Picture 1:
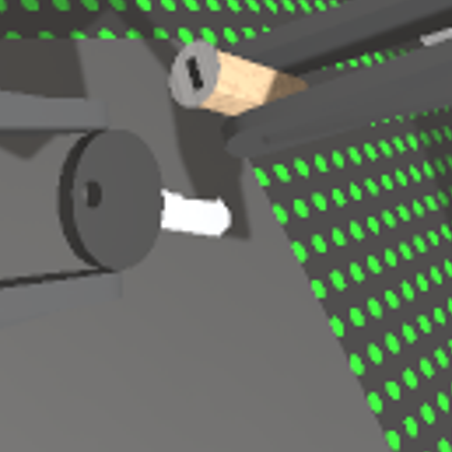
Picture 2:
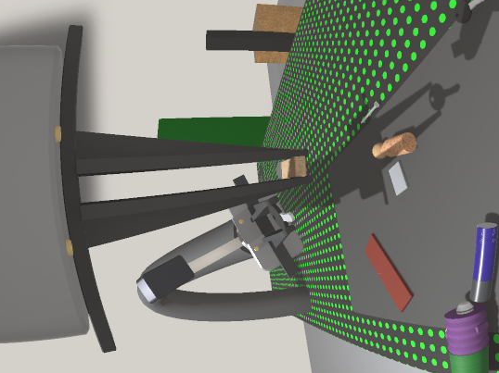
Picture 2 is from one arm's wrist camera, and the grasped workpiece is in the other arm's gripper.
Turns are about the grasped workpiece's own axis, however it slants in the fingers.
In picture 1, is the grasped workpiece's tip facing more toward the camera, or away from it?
Away

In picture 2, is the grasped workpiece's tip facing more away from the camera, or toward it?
Toward
